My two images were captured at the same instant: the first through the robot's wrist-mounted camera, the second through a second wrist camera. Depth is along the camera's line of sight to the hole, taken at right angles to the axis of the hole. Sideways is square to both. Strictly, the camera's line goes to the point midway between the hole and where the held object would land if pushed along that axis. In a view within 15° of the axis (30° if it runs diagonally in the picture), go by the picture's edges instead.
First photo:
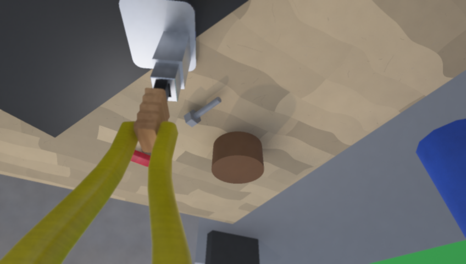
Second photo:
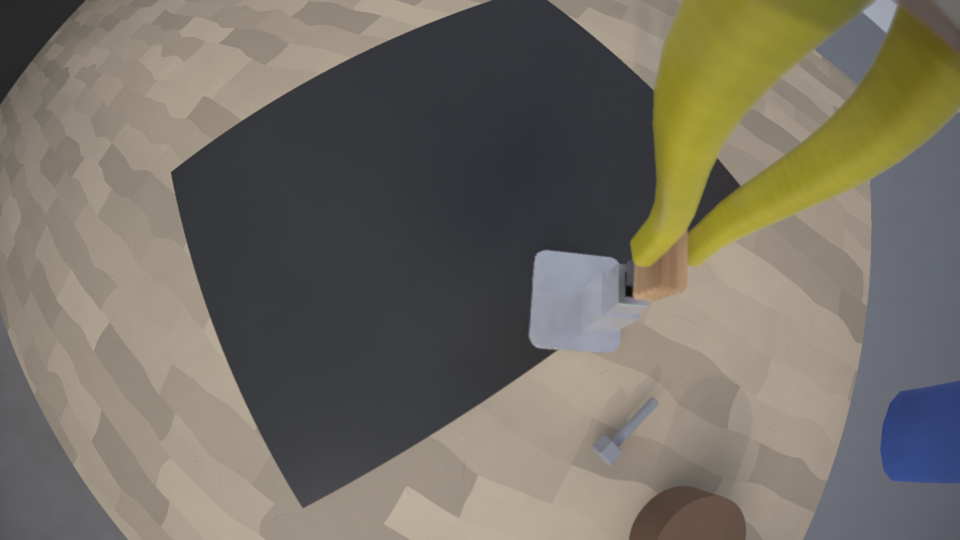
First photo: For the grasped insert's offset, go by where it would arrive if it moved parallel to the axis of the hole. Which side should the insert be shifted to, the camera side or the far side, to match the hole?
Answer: The far side, 3.9 mm.

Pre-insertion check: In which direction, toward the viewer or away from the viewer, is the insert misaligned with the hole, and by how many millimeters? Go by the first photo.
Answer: Toward the viewer, 3.9 mm

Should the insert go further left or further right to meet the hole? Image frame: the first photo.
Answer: right

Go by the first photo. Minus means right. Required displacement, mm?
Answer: -1.5 mm

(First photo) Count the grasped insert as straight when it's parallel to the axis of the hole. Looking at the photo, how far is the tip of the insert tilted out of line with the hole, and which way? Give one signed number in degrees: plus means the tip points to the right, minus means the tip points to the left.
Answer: -2°

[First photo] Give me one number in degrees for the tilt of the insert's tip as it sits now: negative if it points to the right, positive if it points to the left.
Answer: +2°

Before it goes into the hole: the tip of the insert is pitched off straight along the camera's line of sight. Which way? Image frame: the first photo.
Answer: Toward the lens

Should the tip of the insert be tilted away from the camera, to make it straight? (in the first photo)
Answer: Yes

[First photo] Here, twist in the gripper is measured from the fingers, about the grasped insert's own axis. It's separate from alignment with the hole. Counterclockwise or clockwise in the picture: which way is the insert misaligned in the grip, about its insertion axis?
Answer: clockwise

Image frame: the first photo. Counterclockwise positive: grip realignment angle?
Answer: +7°
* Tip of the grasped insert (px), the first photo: [163, 85]
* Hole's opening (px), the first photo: [164, 90]
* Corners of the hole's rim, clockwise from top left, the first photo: [156, 82], [169, 83], [171, 97], [159, 96]
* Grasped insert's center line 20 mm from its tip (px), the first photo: [156, 112]
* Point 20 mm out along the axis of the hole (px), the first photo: [157, 113]
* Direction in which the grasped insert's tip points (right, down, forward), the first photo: [0.02, -0.83, 0.56]
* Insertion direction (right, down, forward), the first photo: [0.01, -0.75, 0.66]
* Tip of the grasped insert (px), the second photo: [633, 274]
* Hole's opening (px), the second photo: [633, 285]
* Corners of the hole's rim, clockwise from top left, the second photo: [624, 271], [641, 273], [641, 298], [625, 296]
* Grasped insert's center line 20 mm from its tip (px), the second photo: [652, 265]
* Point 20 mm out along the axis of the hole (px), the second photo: [652, 270]
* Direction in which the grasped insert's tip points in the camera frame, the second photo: [0.01, 0.19, 0.98]
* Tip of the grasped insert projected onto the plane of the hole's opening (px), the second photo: [632, 275]
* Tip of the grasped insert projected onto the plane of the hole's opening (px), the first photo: [163, 84]

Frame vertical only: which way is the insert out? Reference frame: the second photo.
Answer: Toward the top

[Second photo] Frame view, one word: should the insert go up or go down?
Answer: down
